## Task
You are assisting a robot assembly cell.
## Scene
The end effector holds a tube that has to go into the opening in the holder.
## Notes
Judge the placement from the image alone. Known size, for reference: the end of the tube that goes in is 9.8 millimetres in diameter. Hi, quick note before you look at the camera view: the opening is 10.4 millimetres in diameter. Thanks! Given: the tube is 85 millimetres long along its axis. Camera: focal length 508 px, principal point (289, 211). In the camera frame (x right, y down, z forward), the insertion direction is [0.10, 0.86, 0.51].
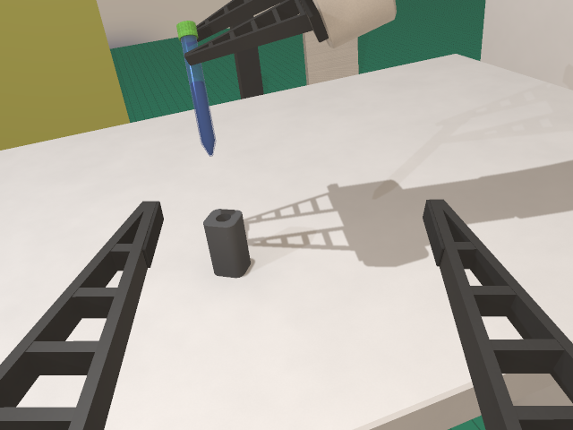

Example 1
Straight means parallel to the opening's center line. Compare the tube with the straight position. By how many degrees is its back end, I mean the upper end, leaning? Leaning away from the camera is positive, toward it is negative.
+33°

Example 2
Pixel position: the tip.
(211, 156)

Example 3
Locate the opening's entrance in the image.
(223, 217)

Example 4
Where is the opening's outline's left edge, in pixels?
(215, 219)

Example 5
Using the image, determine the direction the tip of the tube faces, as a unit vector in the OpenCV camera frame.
[0.19, 0.98, -0.04]

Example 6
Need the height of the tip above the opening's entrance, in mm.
45.6 mm

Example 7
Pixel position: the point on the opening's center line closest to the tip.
(211, 156)

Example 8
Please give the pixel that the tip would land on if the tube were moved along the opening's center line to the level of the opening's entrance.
(223, 217)

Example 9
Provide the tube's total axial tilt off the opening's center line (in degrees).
33°
